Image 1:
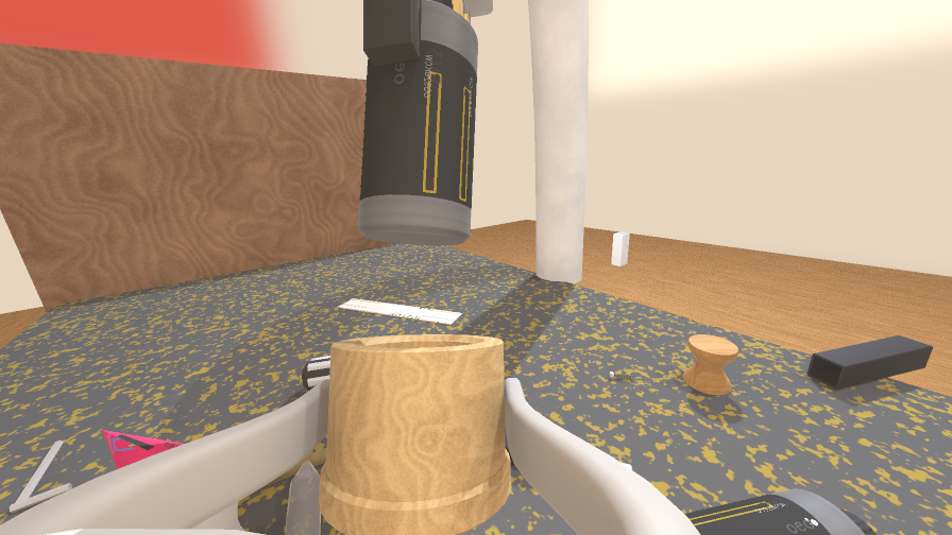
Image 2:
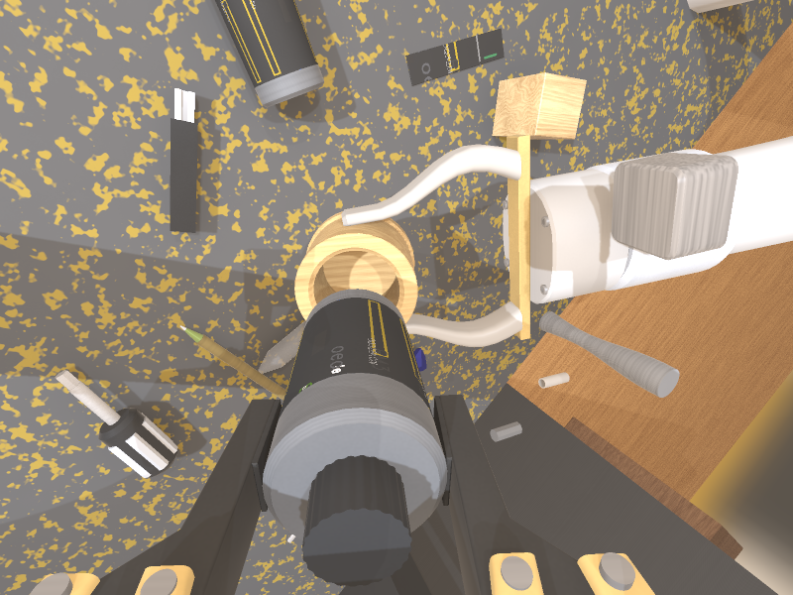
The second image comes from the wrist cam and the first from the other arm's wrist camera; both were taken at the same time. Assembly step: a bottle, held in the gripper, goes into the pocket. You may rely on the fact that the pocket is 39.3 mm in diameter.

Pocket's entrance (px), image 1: (420, 340)
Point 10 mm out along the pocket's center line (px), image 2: (355, 302)
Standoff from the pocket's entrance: 34.3 mm
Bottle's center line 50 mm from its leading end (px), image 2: (356, 421)
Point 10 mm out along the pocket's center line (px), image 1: (420, 310)

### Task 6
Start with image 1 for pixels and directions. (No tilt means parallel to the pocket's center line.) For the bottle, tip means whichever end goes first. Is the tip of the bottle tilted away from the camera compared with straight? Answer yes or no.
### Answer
yes

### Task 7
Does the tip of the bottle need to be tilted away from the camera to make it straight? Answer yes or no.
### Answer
no

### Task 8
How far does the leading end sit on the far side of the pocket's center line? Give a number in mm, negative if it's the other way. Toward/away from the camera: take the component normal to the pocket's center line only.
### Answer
-0.8
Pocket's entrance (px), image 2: (356, 293)
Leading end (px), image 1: (415, 239)

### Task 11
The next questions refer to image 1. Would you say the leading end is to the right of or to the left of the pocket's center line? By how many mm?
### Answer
Left, 2.2 mm

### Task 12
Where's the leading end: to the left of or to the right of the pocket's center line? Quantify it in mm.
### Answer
Left, 2.2 mm
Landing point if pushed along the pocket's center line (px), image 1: (413, 341)
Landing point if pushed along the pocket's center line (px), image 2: (360, 297)
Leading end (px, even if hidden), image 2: (355, 334)

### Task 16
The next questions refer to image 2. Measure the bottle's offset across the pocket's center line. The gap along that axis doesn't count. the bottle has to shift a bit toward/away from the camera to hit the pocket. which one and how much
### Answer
toward, 1.5 mm

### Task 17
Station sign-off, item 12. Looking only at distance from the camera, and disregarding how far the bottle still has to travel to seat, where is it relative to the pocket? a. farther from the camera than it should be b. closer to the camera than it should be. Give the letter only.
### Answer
a
